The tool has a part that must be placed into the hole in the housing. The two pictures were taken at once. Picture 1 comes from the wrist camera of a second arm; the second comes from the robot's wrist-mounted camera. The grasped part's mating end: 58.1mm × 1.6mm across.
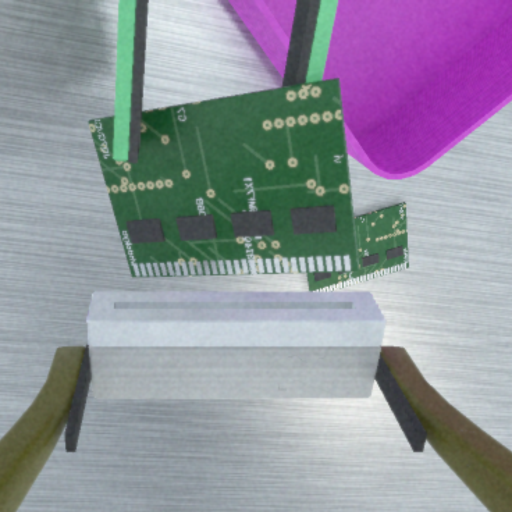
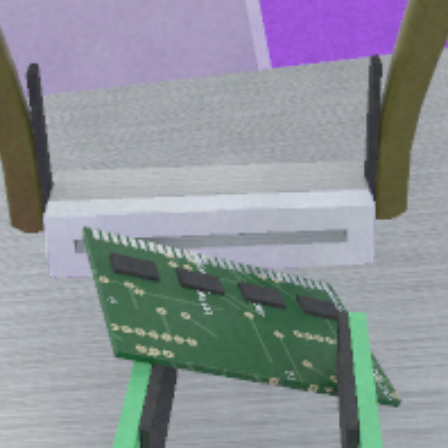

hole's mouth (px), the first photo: (234, 305)
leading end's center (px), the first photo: (236, 273)
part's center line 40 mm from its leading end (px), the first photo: (202, 104)
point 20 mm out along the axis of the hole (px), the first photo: (238, 230)
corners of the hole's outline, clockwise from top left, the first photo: (114, 302), (352, 302), (356, 308), (113, 308)
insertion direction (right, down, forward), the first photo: [0.00, 0.85, 0.53]
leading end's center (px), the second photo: (212, 259)
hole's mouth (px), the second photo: (212, 241)
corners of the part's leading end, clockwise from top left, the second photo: (88, 226), (326, 282), (323, 288), (85, 233)
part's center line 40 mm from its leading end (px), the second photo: (267, 379)
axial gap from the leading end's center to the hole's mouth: 9.0 mm
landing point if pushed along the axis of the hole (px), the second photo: (212, 239)
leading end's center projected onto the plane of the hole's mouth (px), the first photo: (234, 306)
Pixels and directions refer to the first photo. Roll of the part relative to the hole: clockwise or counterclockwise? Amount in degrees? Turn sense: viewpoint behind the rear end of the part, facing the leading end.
clockwise, 25 degrees
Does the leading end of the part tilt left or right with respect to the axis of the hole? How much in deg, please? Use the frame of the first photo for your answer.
right, 14 degrees
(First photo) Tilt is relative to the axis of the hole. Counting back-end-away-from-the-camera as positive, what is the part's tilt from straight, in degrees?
3 degrees
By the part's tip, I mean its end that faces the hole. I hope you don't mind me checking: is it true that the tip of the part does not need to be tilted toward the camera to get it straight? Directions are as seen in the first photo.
Yes
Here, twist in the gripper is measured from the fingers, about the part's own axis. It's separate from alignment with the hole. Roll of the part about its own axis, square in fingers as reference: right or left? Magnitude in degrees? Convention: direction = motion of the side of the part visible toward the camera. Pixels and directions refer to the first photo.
left, 26 degrees
